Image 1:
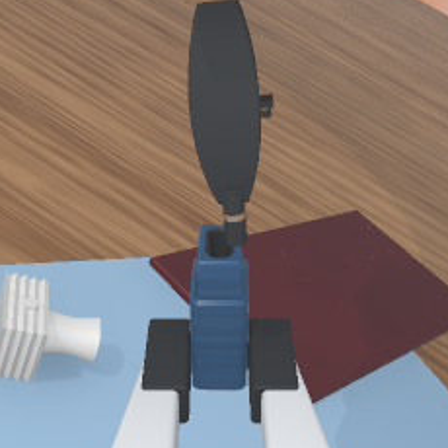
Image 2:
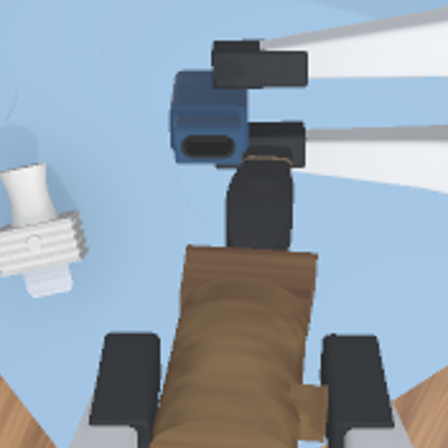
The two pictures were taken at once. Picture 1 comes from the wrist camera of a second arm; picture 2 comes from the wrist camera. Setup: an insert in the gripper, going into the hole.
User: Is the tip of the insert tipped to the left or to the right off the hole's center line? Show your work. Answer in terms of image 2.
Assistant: Tip at [269, 152]
50 mm back along its center line: [244, 311]
If it were straight, that would be at [277, 289]
The difference has a component of 31.8 px to the left
At about 6.17 px/mm, that's 31.8 / 6.17 = 5.2 mm
Its rear end leans asin(5.2 / 50) = 6° that way, so its tip points to the right
So: right
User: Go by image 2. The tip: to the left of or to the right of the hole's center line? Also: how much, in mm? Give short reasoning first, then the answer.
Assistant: Tip at [269, 152], hole at [208, 147]
Gap along the axis ≈ 8.7 mm
Pushed straight in, it lands at [268, 134]
Its miss has a component of 60.1 px to the right
Scale that way ≈ 4.74 px/mm
Offset = 60.1 / 4.74 = 12.7 mm
So: 12.7 mm right
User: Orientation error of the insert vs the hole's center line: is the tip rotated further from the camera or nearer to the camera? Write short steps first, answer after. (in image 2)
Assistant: Tip at [269, 152]
50 mm back along its center line: [244, 311]
If it were straight, that would be at [277, 289]
The difference has a component of 23.5 px further from the camera
At about 5.09 px/mm, that's 23.5 / 5.09 = 4.6 mm
Its rear end leans asin(4.6 / 50) = 5° that way, so its tip points nearer to the camera
So: nearer
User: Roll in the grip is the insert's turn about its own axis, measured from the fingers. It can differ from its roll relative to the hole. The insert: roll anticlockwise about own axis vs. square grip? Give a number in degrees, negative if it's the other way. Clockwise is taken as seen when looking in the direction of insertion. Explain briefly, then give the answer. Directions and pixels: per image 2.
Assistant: Across its tip, its midline runs from [247, 151] to [291, 153]
Square in the fingers, that would run from [247, 151] to [291, 154]
So it's rolled about 0°
So: 0
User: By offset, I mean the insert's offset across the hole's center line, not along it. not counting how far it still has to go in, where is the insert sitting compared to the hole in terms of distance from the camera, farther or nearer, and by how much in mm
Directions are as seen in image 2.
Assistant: nearer, 2.8 mm
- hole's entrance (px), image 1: [220, 241]
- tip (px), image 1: [236, 235]
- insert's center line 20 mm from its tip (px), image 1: [226, 116]
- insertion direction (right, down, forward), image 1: [0.00, 0.82, 0.58]
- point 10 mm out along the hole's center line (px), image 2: [206, 168]
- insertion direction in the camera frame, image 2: [0.02, -0.58, 0.81]
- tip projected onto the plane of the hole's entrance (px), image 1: [235, 278]
